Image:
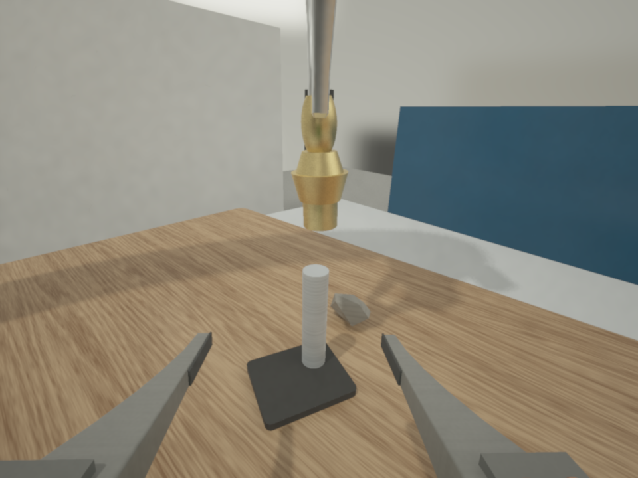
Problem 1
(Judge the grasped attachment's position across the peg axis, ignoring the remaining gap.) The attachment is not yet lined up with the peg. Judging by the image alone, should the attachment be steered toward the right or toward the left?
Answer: Toward the left
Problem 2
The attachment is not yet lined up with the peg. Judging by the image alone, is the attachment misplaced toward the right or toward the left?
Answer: Toward the right
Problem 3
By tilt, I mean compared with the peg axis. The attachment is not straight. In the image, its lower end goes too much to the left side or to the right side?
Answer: right
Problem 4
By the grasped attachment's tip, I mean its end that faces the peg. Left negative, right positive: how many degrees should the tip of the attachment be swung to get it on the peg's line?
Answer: -2°
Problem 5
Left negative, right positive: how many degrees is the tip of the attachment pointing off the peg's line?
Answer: 2°
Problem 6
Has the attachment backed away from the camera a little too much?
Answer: Yes
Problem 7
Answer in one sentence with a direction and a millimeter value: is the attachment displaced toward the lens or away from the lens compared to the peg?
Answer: It is displaced 9.5 mm away from the lens.
